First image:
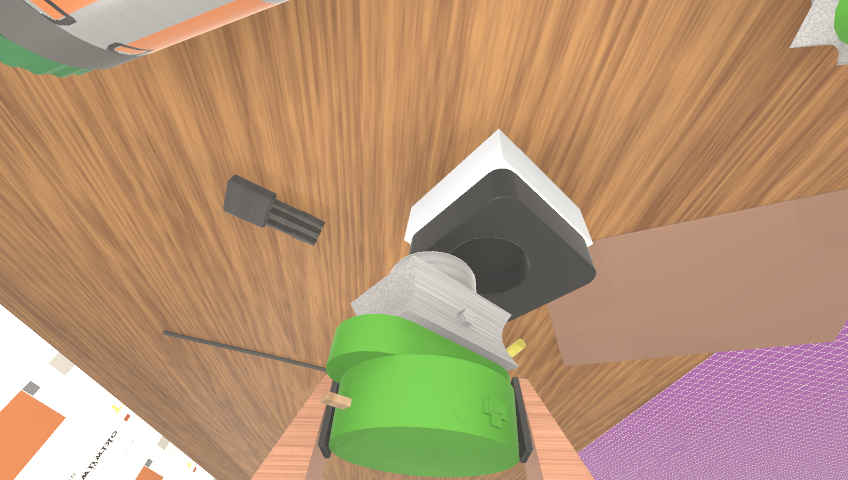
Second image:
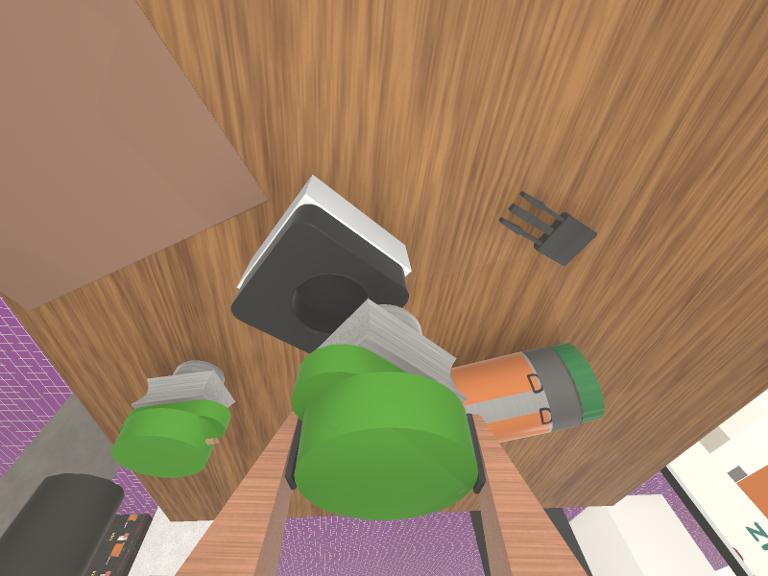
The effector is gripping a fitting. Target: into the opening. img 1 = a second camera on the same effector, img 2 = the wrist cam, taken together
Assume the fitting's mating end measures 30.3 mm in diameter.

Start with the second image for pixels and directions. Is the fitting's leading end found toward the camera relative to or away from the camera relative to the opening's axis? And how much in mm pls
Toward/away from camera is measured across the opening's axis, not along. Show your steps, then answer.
The second image: tip at [382, 333], opening at [331, 307]
The first image: tip at [432, 278], opening at [487, 269]
Let g be the gap along the axis, d the offset away from the second image's camera, and s the offset to the right in the second image
s ≈ 20.6 mm
In the second image it looks 8.4 mm out along the axis: 0.65 g + 0.76 d - 0.09 s = 8.4
In the first image it looks 2.7 mm out along the axis: 0.73 g - 0.67 d - 0.14 s = 2.7
Solving: g = 11.2 mm, d = 3.9 mm
Answer: away, 3.9 mm
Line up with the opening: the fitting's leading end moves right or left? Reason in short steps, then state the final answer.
Tip at [382, 333], opening at [331, 307]
Gap along the axis ≈ 11.3 mm
Pushed straight in, it lands at [381, 314]
Its miss has a component of 49.7 px right
Scale that way ≈ 2.41 px/mm
Offset = 49.7 / 2.41 = 20.6 mm
Answer: left
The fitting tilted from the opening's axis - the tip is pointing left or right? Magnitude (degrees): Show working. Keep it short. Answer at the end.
Tip at [382, 333]
50 mm back along its center line: [386, 463]
If it were straight, that would be at [395, 467]
The difference has a component of 9.5 px left
At about 3.78 px/mm, that's 9.5 / 3.78 = 2.5 mm
Its tail end leans asin(2.5 / 50) = 3° that way, so its tip points right
Answer: right, 3 deg
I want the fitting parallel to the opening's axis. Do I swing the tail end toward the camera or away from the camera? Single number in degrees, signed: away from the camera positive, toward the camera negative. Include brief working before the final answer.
If it were straight, the fitting would be seen about 45° from end-on
It's seen about 42° from end-on
Its tail end leans 45 - 42 = 3° toward the camera, so its tip points away from the camera
Answer: 3
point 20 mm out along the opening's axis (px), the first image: [489, 312]
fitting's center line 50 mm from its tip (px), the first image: [424, 436]
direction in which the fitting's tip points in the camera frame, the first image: [0.06, -0.71, 0.70]
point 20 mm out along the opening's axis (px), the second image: [327, 343]
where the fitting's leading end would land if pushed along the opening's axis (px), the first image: [434, 256]
